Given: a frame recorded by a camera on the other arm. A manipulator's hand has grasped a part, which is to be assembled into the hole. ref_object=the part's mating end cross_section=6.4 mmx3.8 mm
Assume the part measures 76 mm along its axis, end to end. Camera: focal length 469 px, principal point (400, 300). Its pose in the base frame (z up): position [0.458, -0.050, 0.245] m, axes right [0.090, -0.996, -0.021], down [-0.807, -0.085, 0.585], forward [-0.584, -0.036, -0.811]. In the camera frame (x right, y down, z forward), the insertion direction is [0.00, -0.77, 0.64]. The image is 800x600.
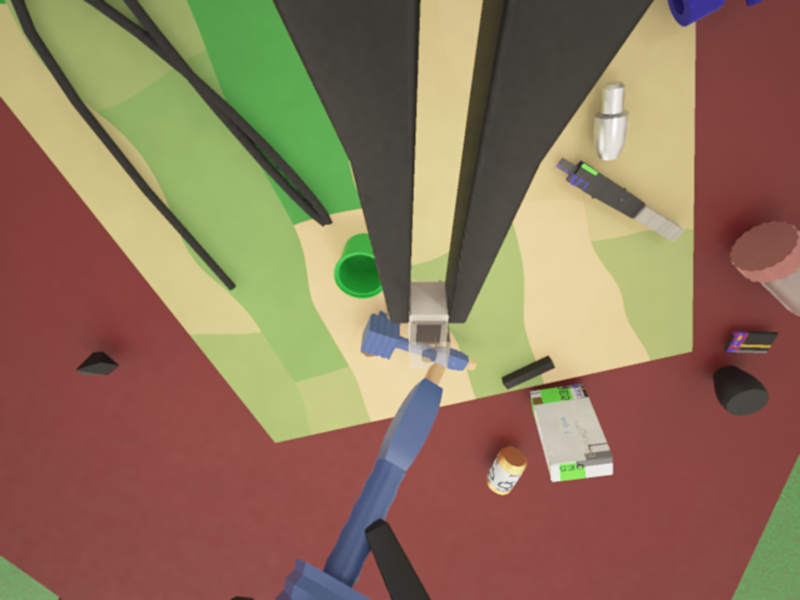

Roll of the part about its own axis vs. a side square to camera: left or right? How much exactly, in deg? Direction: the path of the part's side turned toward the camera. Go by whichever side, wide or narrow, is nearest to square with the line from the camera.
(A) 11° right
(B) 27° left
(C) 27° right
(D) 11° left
A
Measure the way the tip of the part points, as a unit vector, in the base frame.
[0.33, -0.38, -0.86]
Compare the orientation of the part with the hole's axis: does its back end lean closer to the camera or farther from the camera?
Farther
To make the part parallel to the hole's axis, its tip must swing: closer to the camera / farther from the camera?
Farther
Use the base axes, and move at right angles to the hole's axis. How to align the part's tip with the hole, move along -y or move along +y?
+y
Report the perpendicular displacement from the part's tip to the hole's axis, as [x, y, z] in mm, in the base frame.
[1.4, 2.3, 0.4]
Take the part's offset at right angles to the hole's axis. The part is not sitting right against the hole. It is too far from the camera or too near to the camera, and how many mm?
Too far from the camera, by 1.8 mm.
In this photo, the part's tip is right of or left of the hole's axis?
Right
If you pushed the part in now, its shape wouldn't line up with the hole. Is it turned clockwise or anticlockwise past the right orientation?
It's turned clockwise past it.
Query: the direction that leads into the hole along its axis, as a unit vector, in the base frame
[0.24, 0.04, -0.97]
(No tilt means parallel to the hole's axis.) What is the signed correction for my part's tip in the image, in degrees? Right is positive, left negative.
-26°
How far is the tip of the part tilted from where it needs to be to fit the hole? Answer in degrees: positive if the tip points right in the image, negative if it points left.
+26°
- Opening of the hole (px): (429, 356)
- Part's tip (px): (437, 368)
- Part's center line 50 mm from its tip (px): (351, 550)
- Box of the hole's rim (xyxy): [422, 349, 436, 362]
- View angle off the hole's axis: 57°
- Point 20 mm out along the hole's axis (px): (432, 422)
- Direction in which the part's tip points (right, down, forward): [0.43, -0.74, 0.52]
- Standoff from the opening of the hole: 2.9 mm
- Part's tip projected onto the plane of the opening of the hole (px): (436, 359)
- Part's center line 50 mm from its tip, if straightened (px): (449, 571)
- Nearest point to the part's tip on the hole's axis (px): (429, 364)
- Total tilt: 26°
